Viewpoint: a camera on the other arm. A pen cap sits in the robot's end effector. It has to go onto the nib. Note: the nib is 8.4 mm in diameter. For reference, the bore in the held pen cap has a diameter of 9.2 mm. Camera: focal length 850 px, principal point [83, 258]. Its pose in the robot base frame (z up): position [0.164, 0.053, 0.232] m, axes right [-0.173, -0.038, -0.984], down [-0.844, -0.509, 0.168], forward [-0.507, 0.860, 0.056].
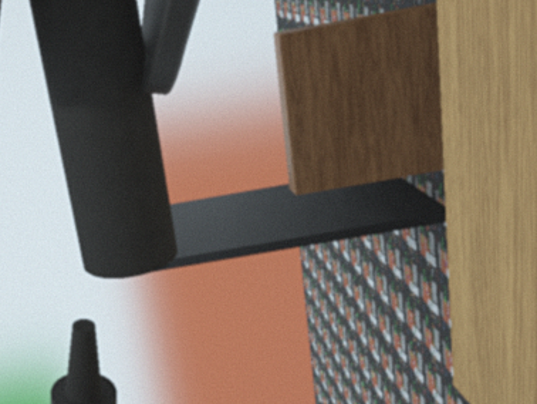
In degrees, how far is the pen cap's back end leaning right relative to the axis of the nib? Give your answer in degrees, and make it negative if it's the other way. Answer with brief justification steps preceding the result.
Leading end at [130, 260]
20 mm back along its center line: [100, 93]
If it were straight, that would be at [135, 98]
The difference has a component of 35.8 px left
At about 9.26 px/mm, that's 35.8 / 9.26 = 3.9 mm
Its back end leans asin(3.9 / 20) = 11° that way, so its leading end points right
Answer: -11
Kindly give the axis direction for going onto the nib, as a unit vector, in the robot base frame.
[-0.98, 0.00, 0.17]
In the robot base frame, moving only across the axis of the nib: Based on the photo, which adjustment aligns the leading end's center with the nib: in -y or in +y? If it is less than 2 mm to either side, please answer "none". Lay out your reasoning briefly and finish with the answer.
Move right ≈ -5.2 mm, along [-0.17, -0.07, -0.98]
Move away from the camera ≈ -11.2 mm, along [-0.01, 1.00, -0.07]
y: -5.2 × -0.07 + -11.2 × 1.0 = -10.8 mm
Answer: -y
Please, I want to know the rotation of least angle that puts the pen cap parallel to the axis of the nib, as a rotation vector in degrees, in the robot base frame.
[-2, 10, -11]
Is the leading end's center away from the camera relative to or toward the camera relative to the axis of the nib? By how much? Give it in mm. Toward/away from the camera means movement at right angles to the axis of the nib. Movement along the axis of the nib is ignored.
away, 11.2 mm
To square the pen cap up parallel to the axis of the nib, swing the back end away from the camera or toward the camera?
toward
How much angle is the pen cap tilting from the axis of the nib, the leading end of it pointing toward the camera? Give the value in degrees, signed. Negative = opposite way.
+10
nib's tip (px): [83, 325]
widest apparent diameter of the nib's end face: 23 px
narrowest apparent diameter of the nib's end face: 13 px
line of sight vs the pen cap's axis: 69 degrees
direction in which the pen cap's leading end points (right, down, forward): [0.19, 0.92, 0.34]
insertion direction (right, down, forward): [0.00, 0.86, 0.51]
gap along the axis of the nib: 1.5 mm
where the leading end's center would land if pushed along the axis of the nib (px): [130, 271]
